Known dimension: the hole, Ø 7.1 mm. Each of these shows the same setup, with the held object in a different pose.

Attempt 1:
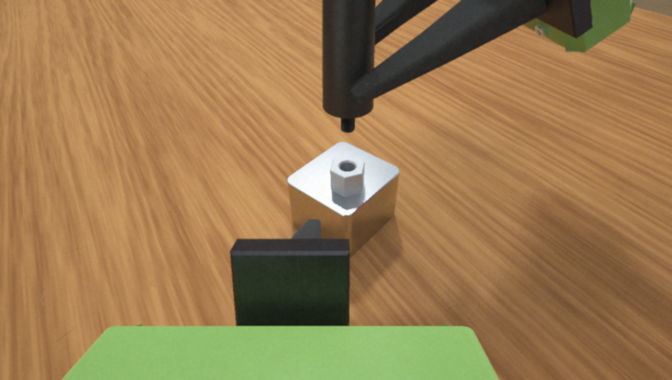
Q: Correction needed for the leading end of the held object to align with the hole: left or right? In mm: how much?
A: 0.0 mm

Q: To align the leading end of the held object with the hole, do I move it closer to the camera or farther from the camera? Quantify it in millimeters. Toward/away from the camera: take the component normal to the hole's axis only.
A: 0.0 mm
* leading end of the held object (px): (347, 129)
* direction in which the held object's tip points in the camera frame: [0.01, 0.74, 0.67]

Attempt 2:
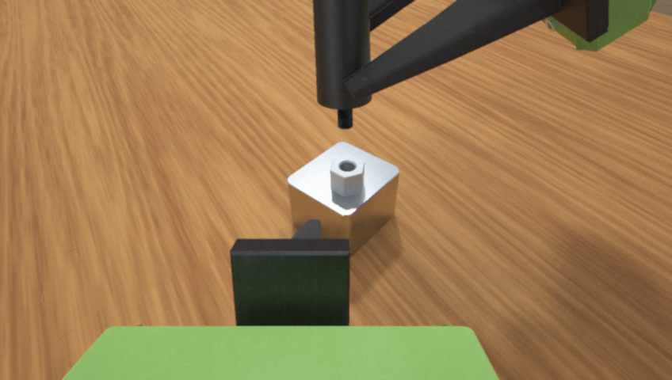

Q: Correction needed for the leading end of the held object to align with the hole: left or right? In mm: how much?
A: right, 0.9 mm

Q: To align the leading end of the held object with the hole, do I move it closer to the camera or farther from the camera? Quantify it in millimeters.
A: farther, 9.2 mm
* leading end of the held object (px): (345, 126)
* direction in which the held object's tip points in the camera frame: [0.05, 0.82, 0.58]

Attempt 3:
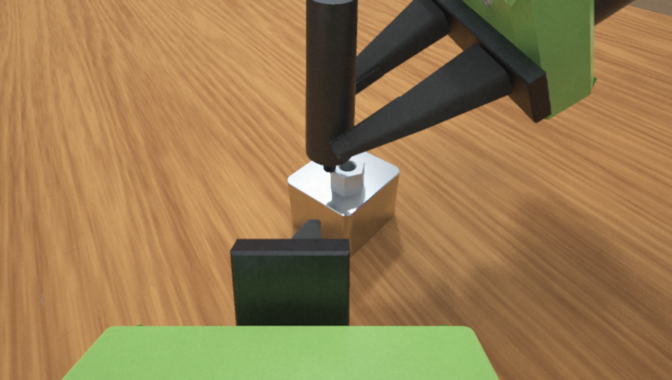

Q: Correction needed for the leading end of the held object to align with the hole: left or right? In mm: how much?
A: right, 8.0 mm

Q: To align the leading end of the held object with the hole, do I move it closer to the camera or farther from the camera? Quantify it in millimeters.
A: farther, 2.4 mm
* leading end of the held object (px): (329, 168)
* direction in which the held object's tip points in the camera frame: [-0.02, 0.66, 0.75]

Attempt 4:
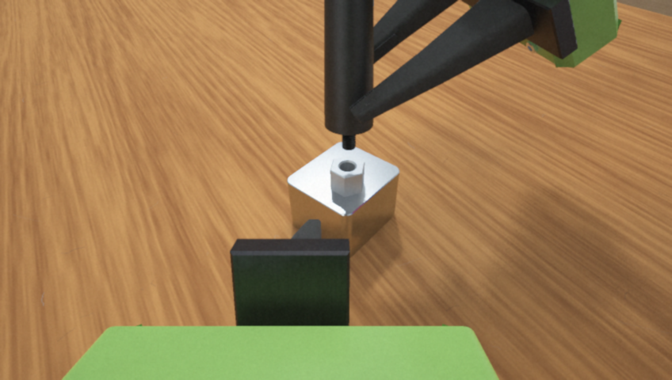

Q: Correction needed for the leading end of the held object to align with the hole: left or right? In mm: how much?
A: left, 0.5 mm

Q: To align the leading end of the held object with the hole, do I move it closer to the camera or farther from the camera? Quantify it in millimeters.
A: closer, 0.2 mm
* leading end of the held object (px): (348, 147)
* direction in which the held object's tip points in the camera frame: [0.02, 0.80, 0.59]

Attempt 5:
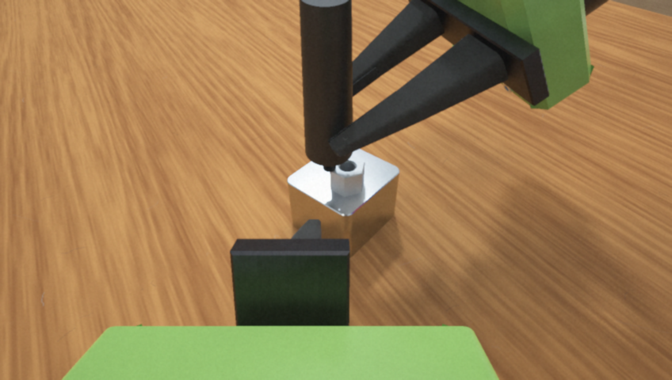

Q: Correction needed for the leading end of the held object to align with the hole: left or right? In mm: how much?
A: right, 8.0 mm

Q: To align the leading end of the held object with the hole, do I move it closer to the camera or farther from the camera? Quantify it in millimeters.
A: farther, 1.9 mm
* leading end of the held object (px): (329, 167)
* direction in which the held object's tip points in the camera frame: [0.00, 0.65, 0.76]

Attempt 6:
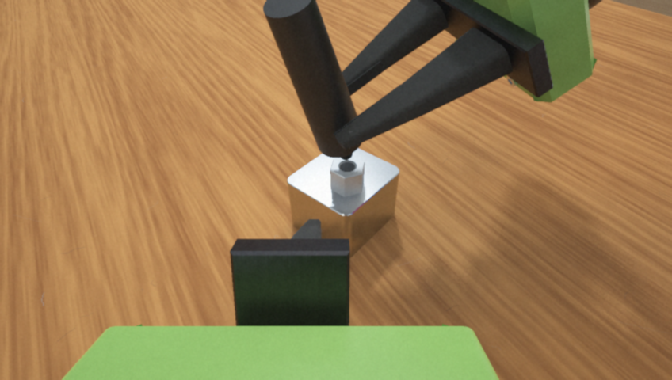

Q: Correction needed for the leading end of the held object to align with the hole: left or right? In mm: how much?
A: right, 0.5 mm

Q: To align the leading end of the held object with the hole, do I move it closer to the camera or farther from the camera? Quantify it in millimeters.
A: closer, 3.6 mm
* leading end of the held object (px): (346, 155)
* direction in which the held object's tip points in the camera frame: [0.25, 0.54, 0.80]

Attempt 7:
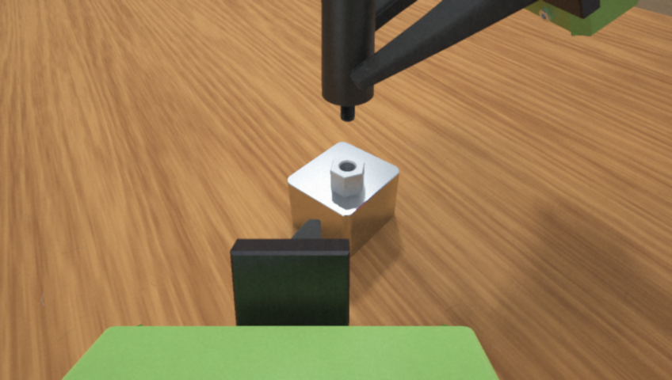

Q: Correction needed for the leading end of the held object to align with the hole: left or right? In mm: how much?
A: right, 0.1 mm

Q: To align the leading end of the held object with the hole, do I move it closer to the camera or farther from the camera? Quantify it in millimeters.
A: 0.0 mm
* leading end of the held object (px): (347, 118)
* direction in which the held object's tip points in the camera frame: [0.01, 0.74, 0.67]

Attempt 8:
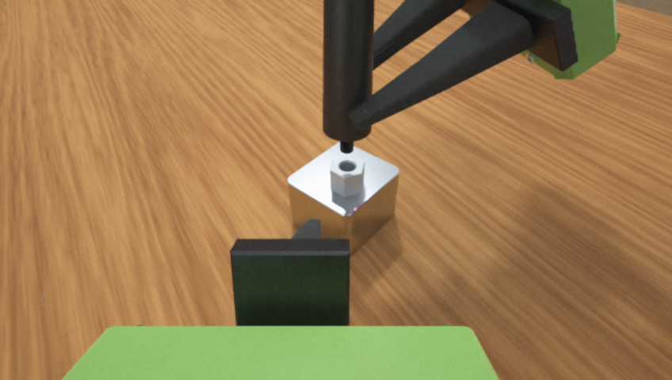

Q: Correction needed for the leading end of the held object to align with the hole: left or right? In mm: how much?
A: right, 0.4 mm

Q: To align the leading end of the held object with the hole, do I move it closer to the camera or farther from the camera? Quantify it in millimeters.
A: farther, 0.3 mm
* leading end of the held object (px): (346, 150)
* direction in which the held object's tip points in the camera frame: [0.01, 0.74, 0.67]
